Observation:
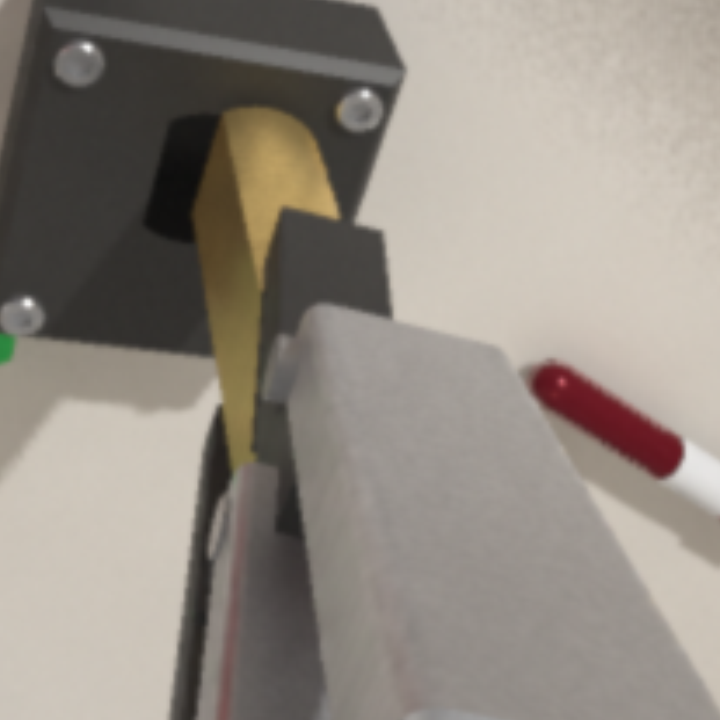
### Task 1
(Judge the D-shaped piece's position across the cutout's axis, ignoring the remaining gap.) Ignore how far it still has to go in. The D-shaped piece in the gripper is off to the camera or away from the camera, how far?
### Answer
To the camera, 1.4 mm.
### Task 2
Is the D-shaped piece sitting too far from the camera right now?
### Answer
No
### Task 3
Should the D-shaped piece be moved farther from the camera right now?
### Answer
Yes
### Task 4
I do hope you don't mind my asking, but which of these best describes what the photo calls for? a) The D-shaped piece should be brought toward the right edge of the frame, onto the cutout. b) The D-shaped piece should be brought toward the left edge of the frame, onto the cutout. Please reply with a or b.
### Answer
b
